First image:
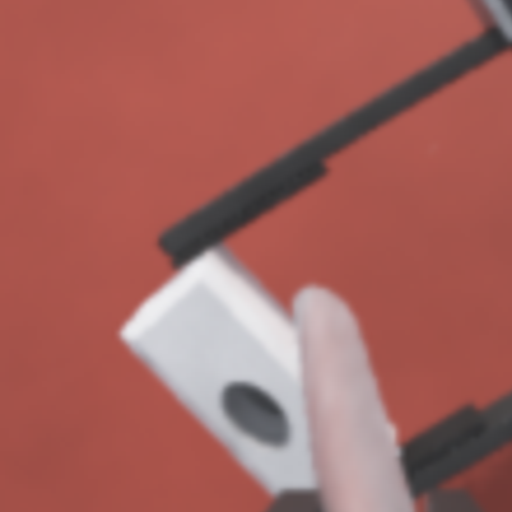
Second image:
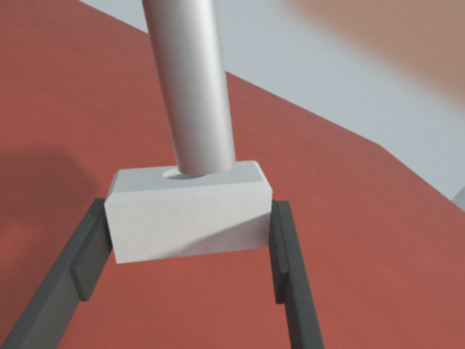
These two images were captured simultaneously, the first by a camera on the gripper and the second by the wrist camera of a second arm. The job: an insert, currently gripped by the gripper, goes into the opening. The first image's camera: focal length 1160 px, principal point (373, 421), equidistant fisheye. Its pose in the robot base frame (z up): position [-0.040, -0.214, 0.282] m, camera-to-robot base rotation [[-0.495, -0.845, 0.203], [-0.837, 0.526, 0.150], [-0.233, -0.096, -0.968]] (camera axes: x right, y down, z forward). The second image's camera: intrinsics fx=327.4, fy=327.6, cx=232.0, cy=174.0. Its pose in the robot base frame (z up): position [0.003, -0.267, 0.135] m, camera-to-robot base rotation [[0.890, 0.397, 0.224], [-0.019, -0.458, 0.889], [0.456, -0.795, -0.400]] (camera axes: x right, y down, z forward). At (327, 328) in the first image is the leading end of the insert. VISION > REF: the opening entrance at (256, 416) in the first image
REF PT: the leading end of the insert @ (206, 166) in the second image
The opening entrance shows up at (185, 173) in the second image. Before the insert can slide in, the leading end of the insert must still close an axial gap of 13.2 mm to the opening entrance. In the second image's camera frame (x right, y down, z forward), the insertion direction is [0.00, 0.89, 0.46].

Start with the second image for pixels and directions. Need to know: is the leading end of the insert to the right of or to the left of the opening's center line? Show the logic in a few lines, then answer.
Tip at (206, 166), opening at (185, 173)
Gap along the axis ≈ 13.2 mm
Pushed straight in, it lands at (208, 207)
Its miss has a component of 20.3 px to the right
Scale that way ≈ 3.13 px/mm
Offset = 20.3 / 3.13 = 6.5 mm
Final answer: right

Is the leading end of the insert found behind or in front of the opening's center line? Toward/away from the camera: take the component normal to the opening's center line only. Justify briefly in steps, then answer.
The second image: tip at (206, 166), opening at (185, 173)
The first image: tip at (327, 328), opening at (256, 416)
Let g be the gap along the axis, d the offset away from the second image's camera, and s the offset to the right in the second image
s ≈ 6.5 mm
In the second image it looks 1.4 mm out along the axis: 0.89 g + 0.45 d - 0.01 s = 1.4
In the first image it looks -17.3 mm out along the axis: 0.31 g + 0.78 d - 0.54 s = -17.3
Solving: g = 13.2 mm, d = -22.9 mm
Final answer: in front

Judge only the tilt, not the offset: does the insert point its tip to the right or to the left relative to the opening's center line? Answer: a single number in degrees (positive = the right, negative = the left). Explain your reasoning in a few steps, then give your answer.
Tip at (206, 166)
30 mm back along its center line: (187, 51)
If it were straight, that would be at (202, 49)
The difference has a component of 14.6 px to the left
At about 4.36 px/mm, that's 14.6 / 4.36 = 3.3 mm
Its tail end leans asin(3.3 / 30) = 6° that way, so its tip points to the right
Final answer: +6

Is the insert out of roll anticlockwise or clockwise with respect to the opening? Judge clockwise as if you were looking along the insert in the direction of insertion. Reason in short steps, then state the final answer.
Across its tip, its midline runs from (178, 168) to (235, 163)
Matched to the opening, that would run from (178, 171) to (235, 161)
So it's rolled about 10° clockwise
Final answer: clockwise
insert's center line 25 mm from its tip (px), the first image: (338, 378)
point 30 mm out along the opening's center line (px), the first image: (241, 472)
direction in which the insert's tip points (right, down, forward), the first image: [-0.10, -0.37, 0.92]
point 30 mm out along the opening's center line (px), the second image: (179, 86)
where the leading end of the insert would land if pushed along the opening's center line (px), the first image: (329, 312)
